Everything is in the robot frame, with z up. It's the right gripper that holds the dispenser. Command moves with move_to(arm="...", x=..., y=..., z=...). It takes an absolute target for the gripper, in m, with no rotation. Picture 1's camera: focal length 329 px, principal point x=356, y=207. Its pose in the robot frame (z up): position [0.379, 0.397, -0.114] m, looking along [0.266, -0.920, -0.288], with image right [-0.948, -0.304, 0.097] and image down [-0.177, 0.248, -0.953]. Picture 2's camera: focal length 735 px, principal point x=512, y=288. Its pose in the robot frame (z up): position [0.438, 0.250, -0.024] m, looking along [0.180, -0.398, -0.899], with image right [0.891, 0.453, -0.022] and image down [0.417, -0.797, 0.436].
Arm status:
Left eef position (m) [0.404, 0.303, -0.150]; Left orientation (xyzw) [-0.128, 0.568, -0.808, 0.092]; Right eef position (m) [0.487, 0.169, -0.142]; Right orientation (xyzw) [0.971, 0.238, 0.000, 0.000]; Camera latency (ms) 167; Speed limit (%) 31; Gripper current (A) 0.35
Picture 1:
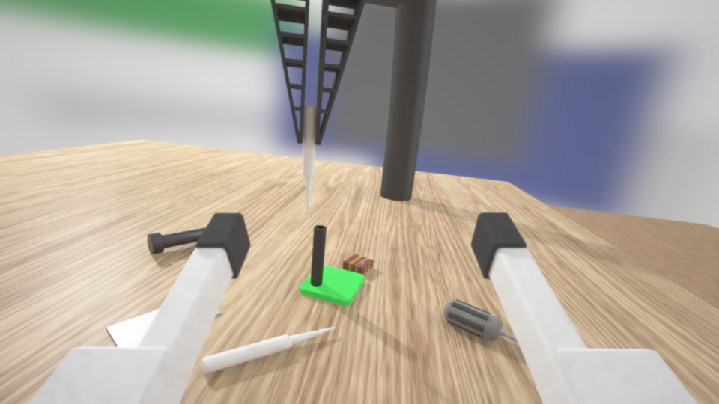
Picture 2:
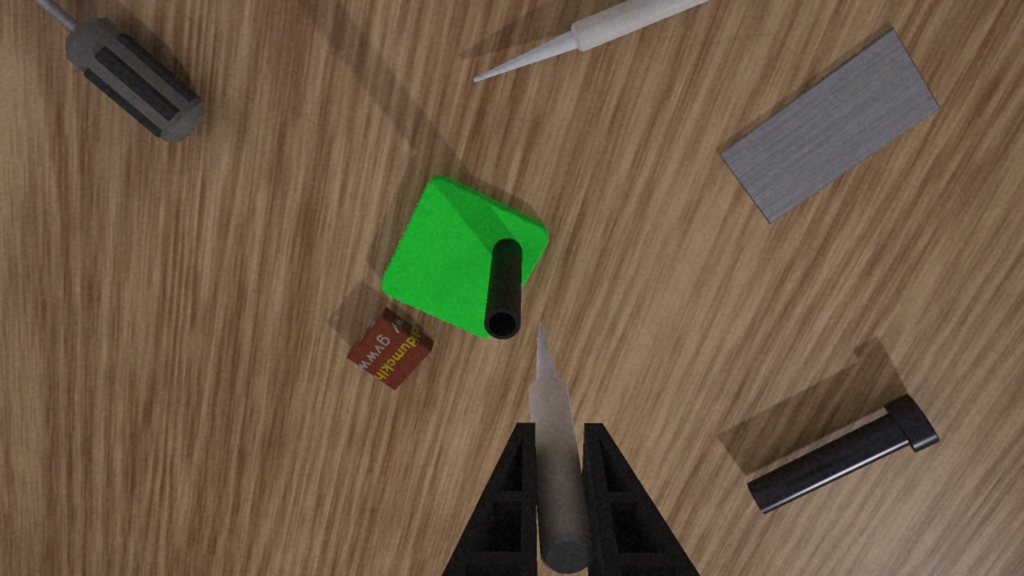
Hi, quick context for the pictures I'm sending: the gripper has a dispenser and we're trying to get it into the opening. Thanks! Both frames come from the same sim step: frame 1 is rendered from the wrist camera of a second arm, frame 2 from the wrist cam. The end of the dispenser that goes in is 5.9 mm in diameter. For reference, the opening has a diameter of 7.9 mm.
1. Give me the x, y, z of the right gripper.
[0.487, 0.169, -0.142]
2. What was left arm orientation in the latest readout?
[-0.128, 0.568, -0.808, 0.092]
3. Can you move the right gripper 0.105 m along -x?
move_to(arm="right", x=0.382, y=0.169, z=-0.142)
